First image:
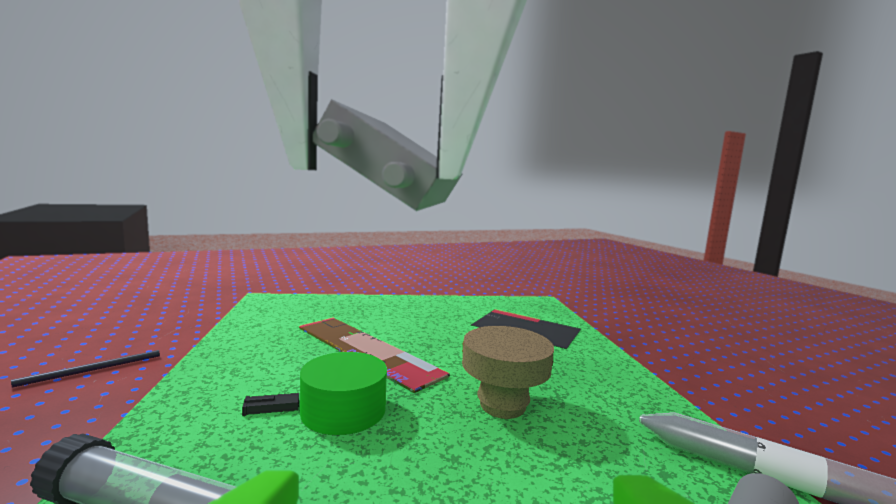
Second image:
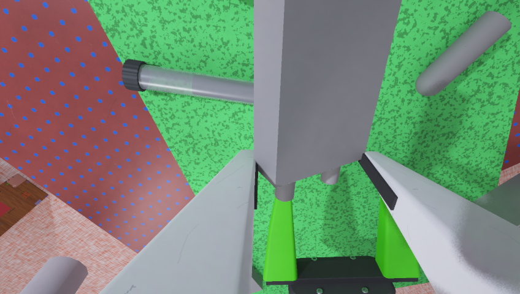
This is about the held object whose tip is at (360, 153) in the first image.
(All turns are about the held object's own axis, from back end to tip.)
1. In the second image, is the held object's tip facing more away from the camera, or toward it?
Away
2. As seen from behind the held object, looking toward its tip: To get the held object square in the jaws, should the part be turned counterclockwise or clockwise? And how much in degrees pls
29° clockwise
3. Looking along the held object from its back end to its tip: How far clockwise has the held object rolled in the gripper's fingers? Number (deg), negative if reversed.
-29
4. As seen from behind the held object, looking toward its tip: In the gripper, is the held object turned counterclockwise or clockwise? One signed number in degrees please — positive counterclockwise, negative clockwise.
+29
